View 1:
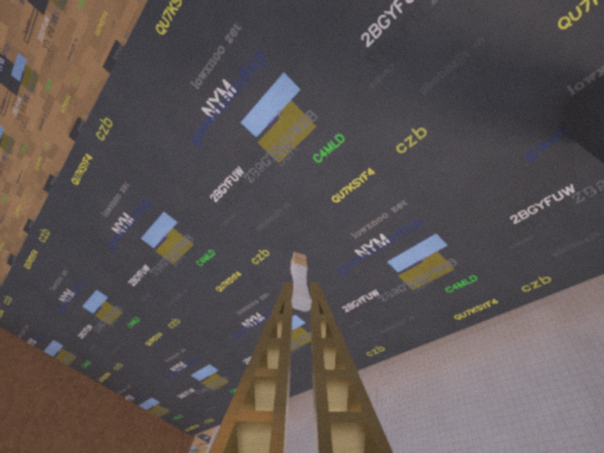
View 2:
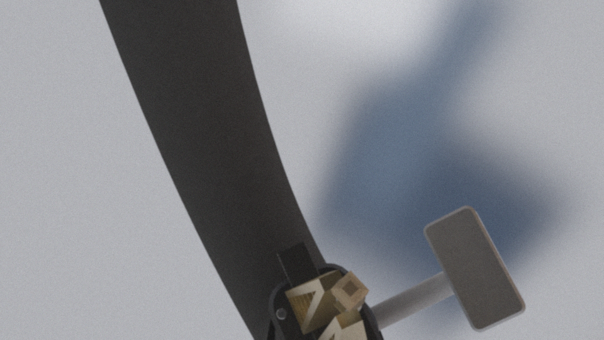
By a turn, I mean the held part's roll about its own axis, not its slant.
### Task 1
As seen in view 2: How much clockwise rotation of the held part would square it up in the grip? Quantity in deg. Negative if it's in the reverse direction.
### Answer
19
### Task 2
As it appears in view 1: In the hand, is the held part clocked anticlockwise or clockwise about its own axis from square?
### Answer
clockwise
